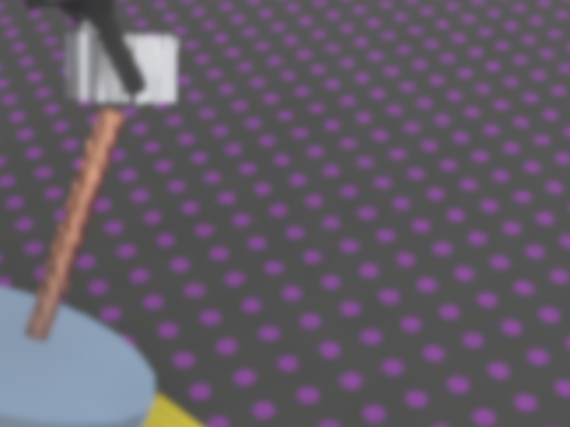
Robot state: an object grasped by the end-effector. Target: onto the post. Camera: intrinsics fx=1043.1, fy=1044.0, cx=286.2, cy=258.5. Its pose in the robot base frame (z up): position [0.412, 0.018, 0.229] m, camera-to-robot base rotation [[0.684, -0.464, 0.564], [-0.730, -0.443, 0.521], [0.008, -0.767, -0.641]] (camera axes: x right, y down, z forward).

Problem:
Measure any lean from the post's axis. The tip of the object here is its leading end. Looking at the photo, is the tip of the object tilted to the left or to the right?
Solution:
To the right.
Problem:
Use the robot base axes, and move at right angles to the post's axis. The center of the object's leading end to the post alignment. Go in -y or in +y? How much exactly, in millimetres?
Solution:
3 mm +y
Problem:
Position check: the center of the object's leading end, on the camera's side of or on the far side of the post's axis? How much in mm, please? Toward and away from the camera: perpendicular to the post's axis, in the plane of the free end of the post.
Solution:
Unclear from this view: somewhere between 9 mm to the camera's side and 10 mm to the far side. A closer look or another angle would help.
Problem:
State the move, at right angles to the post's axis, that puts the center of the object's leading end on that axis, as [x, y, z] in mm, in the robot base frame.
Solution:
[1.7, 2.8, -1.1]
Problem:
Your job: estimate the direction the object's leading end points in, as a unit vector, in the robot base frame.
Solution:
[-0.37, -0.29, -0.88]
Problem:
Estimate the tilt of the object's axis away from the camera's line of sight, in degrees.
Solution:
86.5
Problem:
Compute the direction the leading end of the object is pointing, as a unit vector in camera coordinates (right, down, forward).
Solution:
[-0.05, 0.98, 0.21]
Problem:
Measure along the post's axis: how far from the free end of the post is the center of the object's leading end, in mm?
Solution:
4 mm
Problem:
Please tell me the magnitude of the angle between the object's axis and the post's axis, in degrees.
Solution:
19.1
